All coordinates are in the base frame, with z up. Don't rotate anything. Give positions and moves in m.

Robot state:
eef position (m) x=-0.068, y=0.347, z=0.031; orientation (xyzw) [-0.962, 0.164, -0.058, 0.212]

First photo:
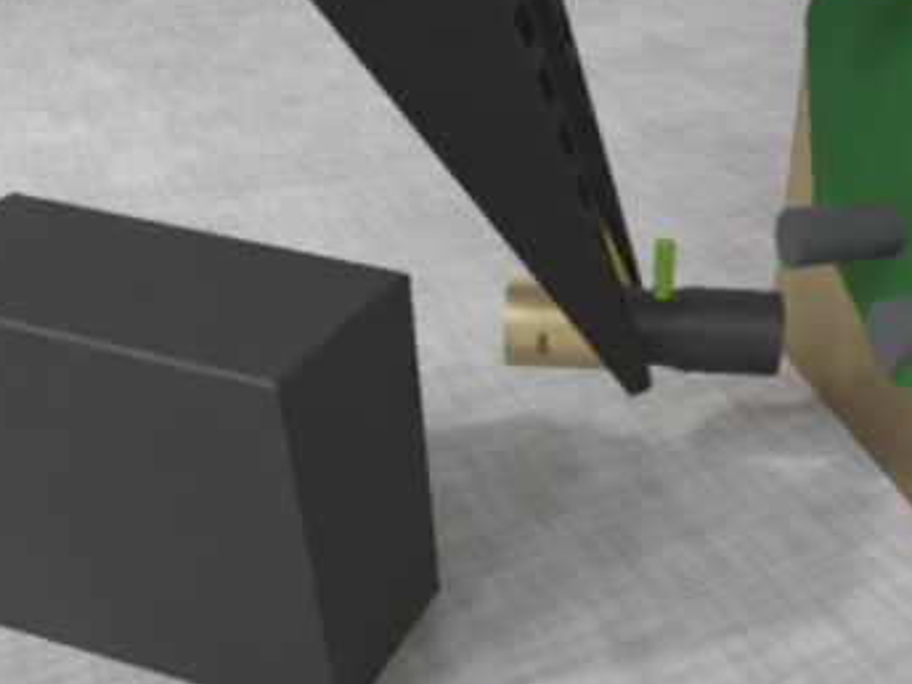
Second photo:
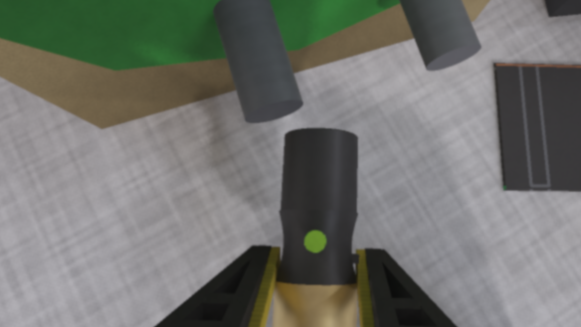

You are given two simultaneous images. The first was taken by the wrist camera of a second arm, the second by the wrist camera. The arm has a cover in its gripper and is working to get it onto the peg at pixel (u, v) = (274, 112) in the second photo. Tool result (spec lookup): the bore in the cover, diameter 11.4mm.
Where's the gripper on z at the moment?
0.031
